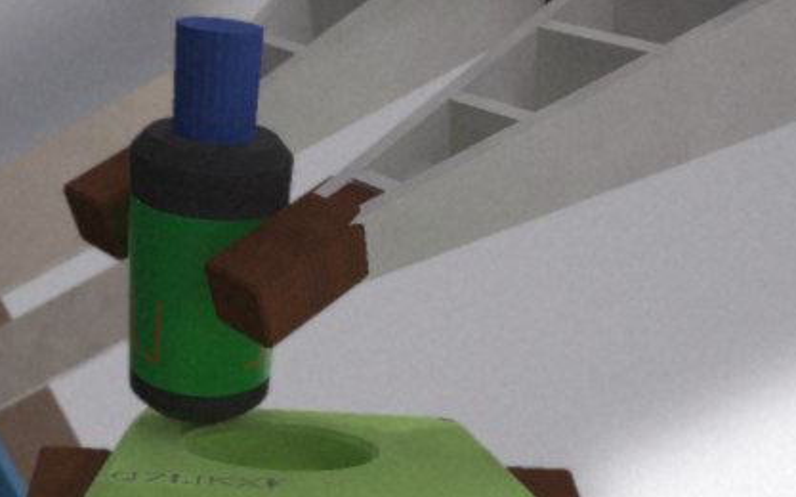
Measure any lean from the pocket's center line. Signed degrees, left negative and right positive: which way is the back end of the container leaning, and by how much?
+2°

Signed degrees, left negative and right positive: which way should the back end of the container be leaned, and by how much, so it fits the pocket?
-2°

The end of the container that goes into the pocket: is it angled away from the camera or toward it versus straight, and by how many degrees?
Away from the camera, 19°

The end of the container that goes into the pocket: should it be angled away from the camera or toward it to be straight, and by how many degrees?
Toward the camera, 19°

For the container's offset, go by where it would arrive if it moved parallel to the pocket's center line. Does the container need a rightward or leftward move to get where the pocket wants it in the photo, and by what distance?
Rightward, 11.8 mm

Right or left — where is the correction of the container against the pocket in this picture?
Right

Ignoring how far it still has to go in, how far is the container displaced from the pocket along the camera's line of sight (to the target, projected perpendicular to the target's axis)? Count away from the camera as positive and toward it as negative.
+13.8 mm

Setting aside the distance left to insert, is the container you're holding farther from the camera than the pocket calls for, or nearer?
Farther
